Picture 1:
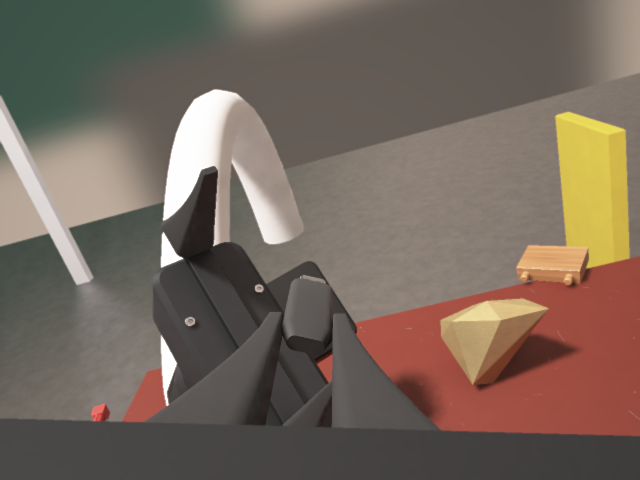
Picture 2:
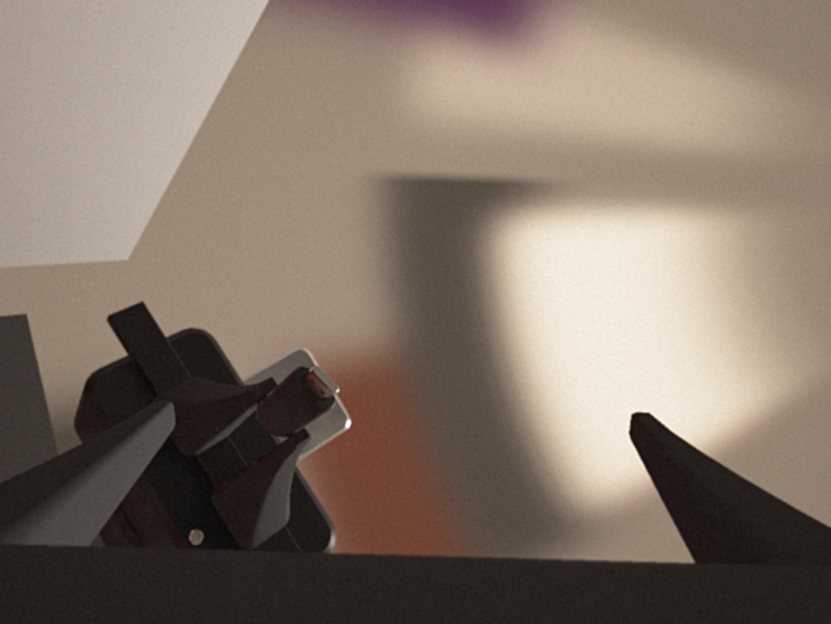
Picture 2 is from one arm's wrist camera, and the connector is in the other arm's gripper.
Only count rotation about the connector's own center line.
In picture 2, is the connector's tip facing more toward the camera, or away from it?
toward
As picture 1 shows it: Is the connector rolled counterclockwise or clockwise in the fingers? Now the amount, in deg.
clockwise, 12°
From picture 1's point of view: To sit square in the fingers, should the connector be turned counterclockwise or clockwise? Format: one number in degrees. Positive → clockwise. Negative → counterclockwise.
-12
